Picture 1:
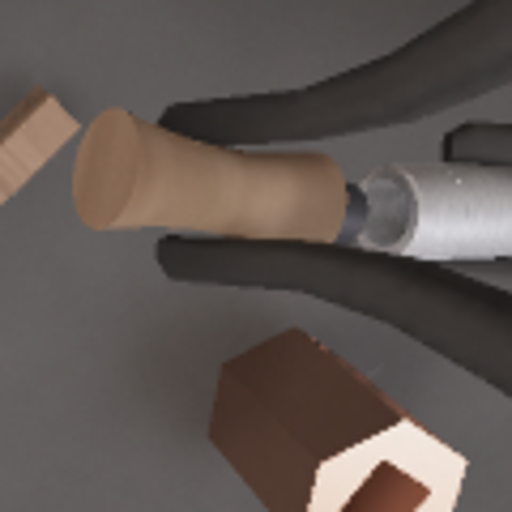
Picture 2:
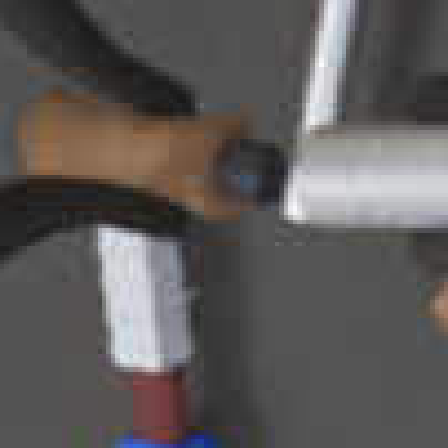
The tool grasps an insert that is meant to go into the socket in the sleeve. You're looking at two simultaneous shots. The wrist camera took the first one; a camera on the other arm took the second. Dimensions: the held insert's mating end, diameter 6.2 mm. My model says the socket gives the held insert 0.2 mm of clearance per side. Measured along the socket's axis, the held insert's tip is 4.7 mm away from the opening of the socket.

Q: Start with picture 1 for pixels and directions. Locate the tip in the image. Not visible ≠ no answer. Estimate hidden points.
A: [345, 214]

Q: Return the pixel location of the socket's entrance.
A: [383, 213]

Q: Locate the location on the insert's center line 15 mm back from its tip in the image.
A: [220, 190]

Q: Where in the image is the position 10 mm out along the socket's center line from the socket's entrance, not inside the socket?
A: [304, 215]

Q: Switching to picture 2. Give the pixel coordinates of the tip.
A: [271, 175]

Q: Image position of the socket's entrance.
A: [314, 175]

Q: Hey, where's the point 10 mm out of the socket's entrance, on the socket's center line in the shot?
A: [223, 175]

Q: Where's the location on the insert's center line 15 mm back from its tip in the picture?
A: [146, 152]

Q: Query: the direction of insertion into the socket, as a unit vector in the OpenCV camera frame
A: [0.86, 0.00, -0.50]

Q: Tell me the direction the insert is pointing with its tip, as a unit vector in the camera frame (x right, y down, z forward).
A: [0.84, 0.17, -0.52]

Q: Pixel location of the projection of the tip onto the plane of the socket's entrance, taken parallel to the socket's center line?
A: [315, 175]

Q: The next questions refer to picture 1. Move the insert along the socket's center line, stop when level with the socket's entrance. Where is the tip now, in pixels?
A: [382, 213]

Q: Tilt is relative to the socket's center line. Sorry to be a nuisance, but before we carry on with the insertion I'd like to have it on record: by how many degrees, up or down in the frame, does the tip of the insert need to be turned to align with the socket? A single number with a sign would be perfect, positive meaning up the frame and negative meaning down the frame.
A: +9°

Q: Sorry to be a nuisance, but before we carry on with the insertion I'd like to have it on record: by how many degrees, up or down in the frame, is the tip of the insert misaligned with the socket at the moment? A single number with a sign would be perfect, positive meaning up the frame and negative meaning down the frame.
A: -9°

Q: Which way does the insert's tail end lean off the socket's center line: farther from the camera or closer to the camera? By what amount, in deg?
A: 0 deg

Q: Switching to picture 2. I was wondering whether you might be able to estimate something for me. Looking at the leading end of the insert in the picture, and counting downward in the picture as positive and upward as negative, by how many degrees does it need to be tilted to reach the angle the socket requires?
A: -9°

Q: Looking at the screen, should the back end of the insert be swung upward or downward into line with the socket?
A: downward
